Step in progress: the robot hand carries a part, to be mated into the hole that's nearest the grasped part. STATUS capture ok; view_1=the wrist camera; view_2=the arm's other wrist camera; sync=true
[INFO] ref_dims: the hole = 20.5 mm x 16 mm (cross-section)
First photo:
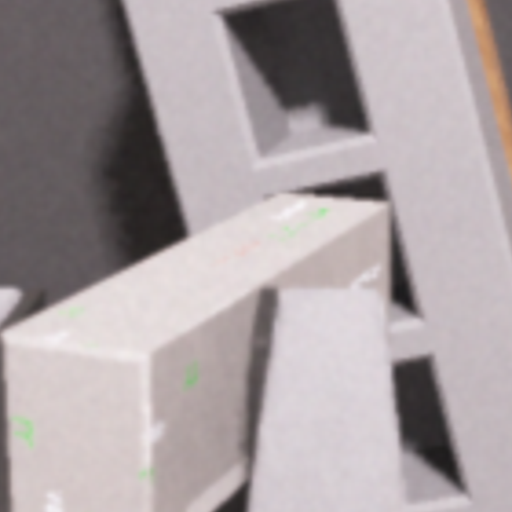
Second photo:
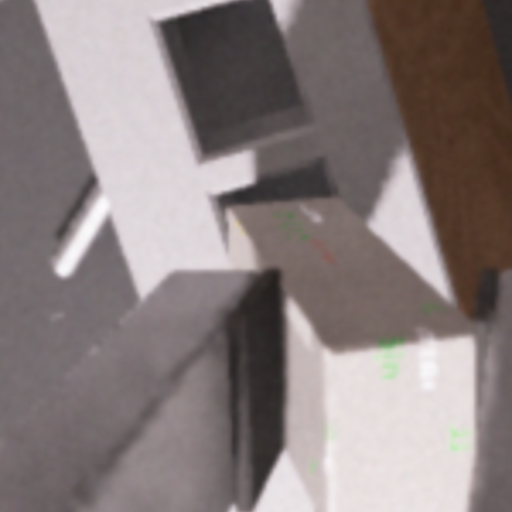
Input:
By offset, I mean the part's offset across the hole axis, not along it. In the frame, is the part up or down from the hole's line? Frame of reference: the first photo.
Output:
It's up from the line in the frame.
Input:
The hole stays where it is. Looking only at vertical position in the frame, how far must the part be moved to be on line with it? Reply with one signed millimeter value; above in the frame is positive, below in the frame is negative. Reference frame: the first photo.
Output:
-1.1 mm
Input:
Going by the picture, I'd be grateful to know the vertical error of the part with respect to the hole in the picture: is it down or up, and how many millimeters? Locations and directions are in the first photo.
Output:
Up, 1.1 mm
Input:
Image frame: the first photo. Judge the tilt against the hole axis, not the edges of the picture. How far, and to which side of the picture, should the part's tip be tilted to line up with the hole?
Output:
12° to the left
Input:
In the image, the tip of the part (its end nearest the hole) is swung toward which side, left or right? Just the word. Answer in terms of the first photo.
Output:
right
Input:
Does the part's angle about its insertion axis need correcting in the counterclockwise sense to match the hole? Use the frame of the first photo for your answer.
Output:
Yes.
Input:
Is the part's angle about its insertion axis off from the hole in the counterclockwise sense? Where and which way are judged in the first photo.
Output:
No.
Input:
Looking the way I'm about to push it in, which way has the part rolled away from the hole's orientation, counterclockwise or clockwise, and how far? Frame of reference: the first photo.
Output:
Clockwise, 15°.
